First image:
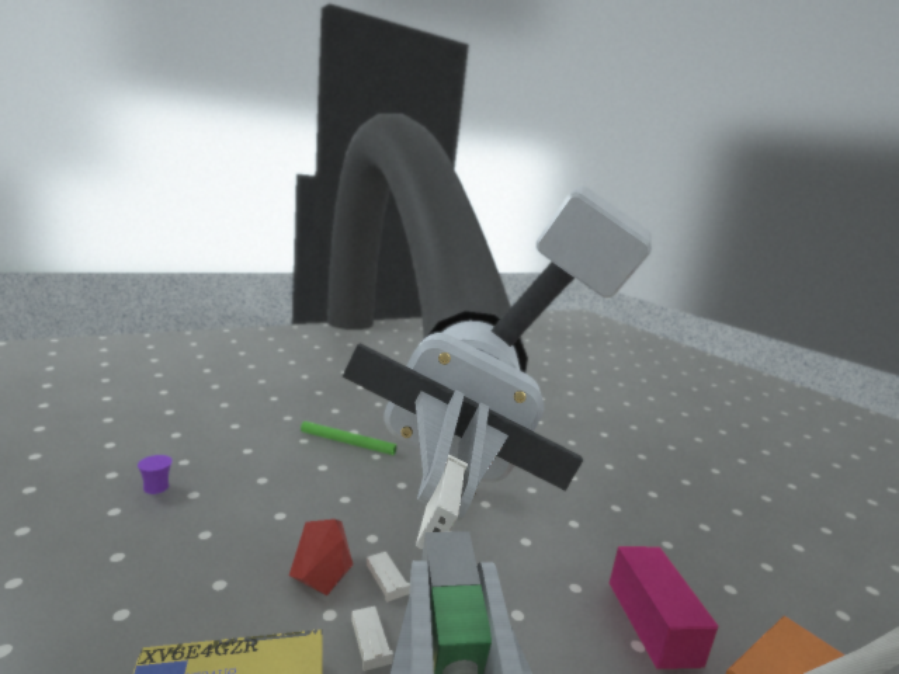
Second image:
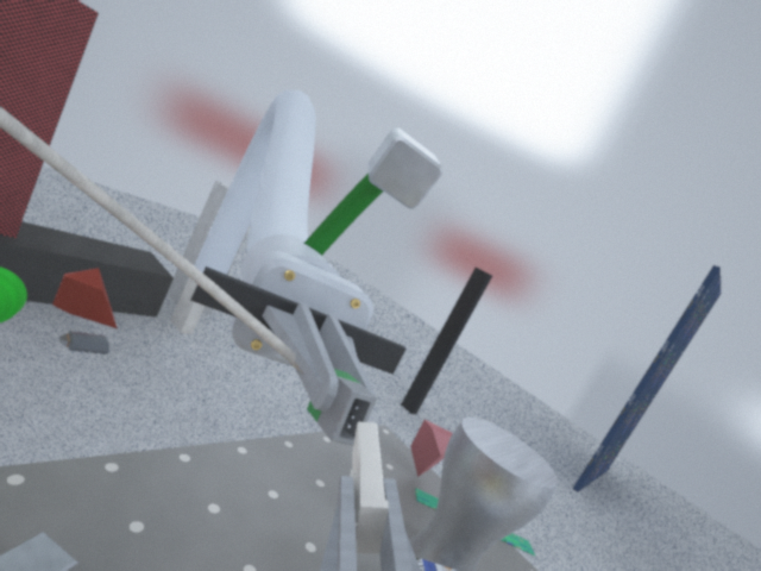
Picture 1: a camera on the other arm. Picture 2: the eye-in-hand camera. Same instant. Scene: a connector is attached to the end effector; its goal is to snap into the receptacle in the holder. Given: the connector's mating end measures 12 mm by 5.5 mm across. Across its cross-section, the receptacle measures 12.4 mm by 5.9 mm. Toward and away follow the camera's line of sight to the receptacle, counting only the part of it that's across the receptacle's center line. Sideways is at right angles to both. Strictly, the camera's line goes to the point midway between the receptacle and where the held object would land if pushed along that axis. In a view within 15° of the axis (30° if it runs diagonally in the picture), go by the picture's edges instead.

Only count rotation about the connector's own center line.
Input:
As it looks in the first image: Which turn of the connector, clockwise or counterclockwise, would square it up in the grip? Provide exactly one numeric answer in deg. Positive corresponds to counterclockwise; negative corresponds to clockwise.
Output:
0

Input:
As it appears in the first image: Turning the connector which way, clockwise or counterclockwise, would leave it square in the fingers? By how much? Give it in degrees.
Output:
0 degrees

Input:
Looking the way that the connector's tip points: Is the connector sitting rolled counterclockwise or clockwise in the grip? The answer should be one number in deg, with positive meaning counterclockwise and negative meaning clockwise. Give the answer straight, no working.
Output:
0

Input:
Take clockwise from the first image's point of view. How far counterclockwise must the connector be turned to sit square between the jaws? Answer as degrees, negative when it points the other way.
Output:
0
